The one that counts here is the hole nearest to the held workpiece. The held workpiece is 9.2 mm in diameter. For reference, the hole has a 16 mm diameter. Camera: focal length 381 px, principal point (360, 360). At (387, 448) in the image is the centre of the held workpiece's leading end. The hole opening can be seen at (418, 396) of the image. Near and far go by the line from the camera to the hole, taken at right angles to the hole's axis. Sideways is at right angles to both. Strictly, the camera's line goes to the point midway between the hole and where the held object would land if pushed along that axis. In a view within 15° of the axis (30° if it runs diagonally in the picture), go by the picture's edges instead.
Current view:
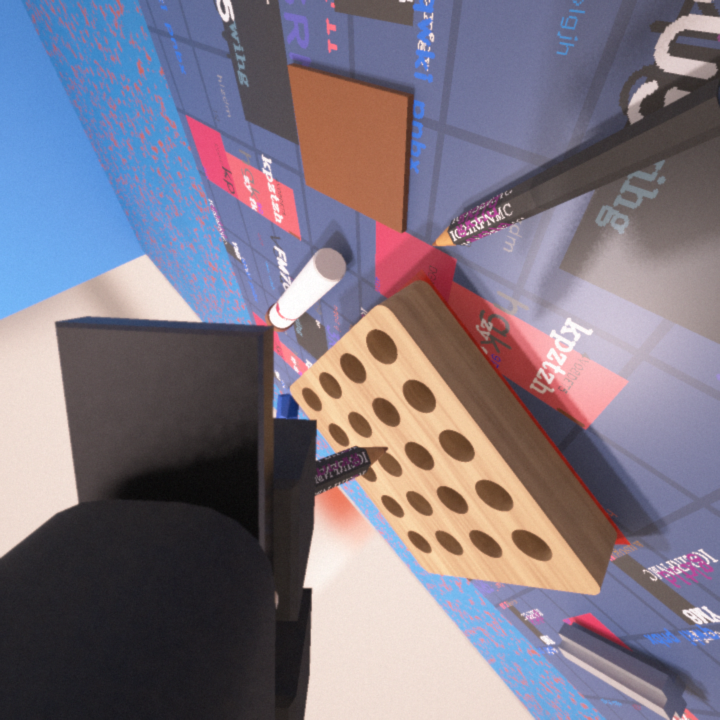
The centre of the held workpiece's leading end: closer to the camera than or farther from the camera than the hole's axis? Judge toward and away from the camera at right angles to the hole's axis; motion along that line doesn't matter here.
closer
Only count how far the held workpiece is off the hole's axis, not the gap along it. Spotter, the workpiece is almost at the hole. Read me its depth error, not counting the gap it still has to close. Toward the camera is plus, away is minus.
+4.3 mm
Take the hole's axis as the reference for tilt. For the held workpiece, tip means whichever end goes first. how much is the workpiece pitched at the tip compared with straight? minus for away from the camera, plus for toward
-14.1°
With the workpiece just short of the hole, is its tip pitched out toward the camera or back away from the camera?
Back away from the camera
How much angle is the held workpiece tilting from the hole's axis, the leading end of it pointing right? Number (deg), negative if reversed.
16.7
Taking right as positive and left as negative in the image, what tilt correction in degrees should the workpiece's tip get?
-16.7°
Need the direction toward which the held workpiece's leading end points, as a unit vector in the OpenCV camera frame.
[0.72, -0.12, 0.68]
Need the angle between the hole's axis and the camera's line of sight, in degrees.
50.1
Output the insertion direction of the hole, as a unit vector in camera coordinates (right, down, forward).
[0.64, -0.48, 0.60]
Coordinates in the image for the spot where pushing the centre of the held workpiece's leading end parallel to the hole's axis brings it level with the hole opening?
(433, 400)
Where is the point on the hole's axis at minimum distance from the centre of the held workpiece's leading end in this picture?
(372, 441)
